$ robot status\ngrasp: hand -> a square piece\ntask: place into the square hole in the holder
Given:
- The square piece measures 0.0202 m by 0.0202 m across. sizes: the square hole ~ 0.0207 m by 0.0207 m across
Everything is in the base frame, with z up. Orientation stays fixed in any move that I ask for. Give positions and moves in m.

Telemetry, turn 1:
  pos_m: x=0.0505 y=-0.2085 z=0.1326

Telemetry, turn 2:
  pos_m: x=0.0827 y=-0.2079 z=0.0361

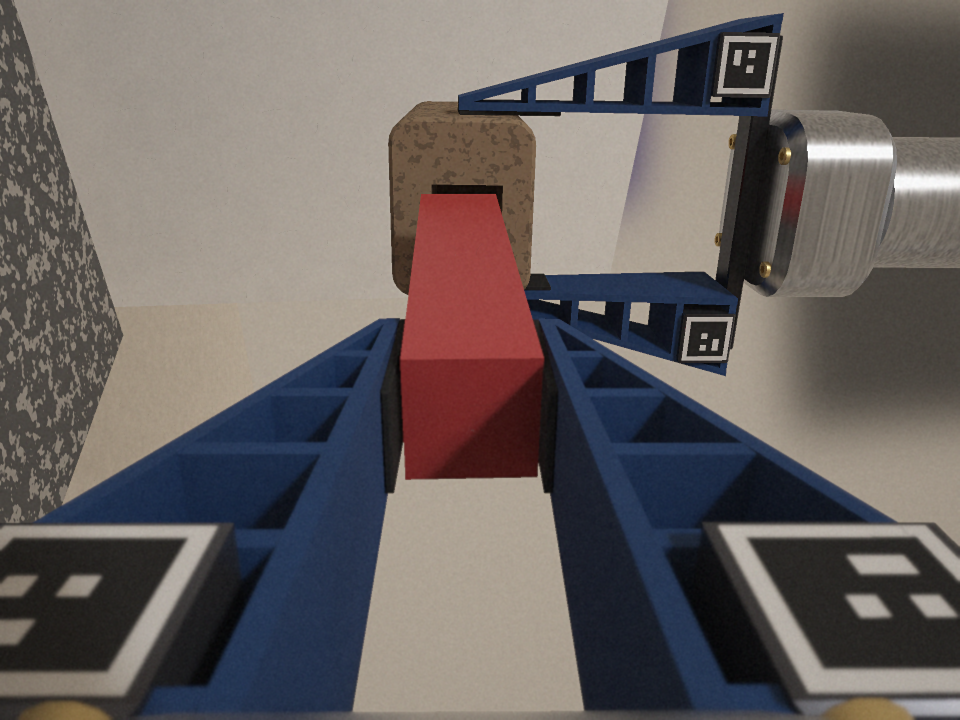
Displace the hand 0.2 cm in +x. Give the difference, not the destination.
x=0.0020 y=0.0000 z=0.0000
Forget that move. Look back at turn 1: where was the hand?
x=0.0505 y=-0.2085 z=0.1326
